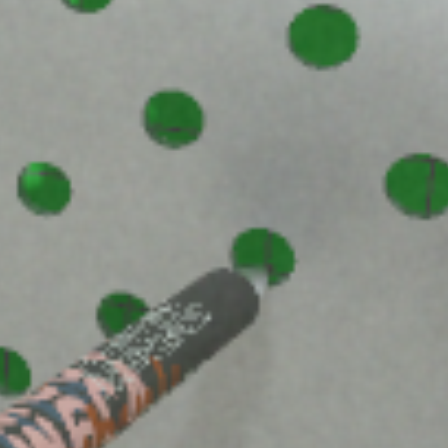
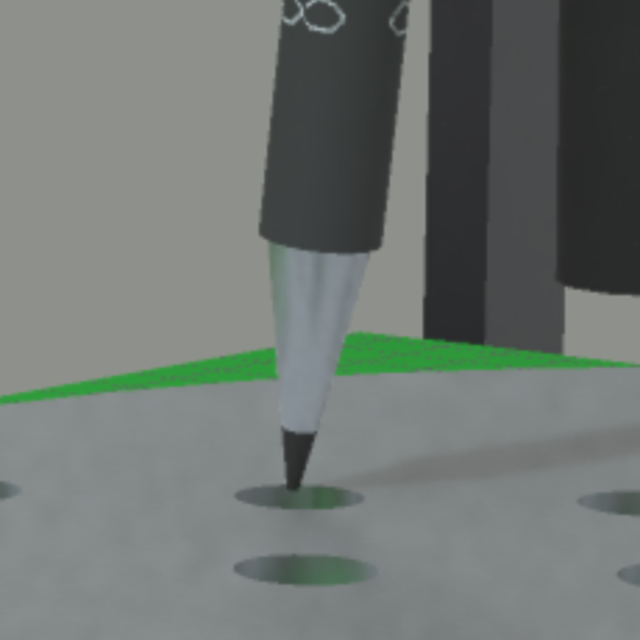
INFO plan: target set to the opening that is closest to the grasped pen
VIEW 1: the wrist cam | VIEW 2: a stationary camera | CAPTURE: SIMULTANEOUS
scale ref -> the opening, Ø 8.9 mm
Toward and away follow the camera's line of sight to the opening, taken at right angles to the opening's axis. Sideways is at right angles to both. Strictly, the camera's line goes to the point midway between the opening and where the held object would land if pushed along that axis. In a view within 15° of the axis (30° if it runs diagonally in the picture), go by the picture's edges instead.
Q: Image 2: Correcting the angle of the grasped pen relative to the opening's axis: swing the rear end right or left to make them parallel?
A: left
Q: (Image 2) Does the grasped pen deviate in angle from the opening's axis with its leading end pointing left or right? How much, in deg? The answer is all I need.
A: left, 5°
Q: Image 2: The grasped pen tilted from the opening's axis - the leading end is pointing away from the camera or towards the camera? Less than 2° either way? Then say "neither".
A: away
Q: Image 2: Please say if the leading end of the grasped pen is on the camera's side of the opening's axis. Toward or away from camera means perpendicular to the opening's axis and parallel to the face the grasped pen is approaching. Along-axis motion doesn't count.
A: no
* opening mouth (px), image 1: x=261, y=258
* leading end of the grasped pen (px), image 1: x=270, y=266
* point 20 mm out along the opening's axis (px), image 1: x=233, y=307
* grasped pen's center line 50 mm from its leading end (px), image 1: x=124, y=377
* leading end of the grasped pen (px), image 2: x=292, y=489
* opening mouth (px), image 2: x=299, y=496
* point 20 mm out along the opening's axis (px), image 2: x=305, y=203
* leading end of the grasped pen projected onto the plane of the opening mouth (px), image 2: x=292, y=492
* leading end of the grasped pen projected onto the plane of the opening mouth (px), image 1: x=270, y=266
